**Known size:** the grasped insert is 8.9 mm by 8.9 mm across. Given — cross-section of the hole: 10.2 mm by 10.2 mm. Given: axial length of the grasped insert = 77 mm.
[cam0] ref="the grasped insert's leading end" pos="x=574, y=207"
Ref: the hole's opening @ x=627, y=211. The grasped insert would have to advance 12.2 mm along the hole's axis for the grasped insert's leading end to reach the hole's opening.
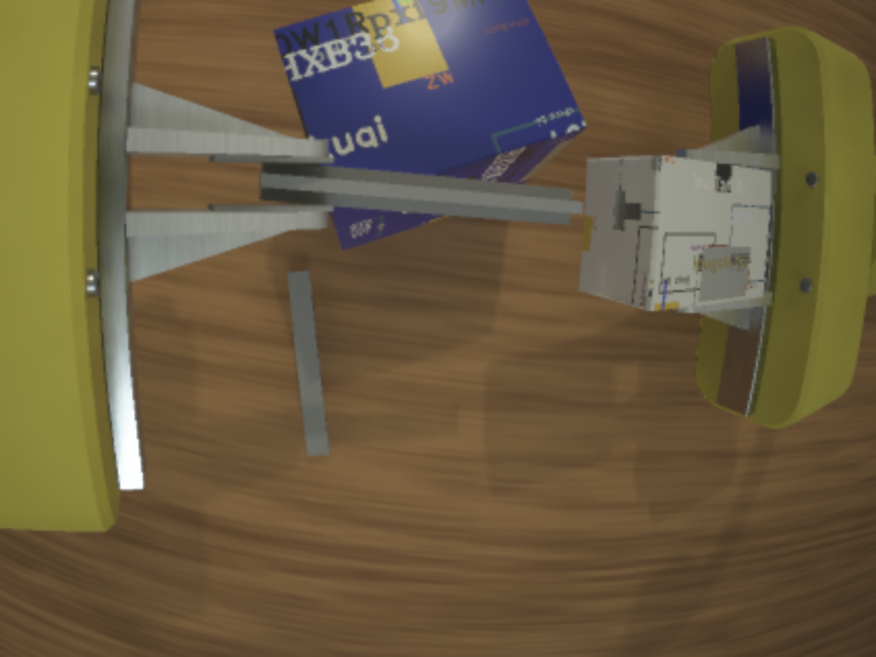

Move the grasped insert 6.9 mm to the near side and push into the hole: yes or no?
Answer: No. Swing the grasped insert's rear end 2.2° toward the bottom of the picture and 6.8° to the near side, pivoting on its tip. Then make that move, and push it straight in.
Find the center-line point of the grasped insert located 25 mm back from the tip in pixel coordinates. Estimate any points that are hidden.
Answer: x=484, y=199
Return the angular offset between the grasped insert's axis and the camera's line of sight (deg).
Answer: 59.0
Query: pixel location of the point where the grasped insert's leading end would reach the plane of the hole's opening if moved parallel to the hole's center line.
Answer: x=609, y=209
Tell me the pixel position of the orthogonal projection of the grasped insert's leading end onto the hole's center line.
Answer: x=591, y=209
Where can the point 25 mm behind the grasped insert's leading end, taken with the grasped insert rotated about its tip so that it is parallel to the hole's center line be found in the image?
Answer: x=489, y=203
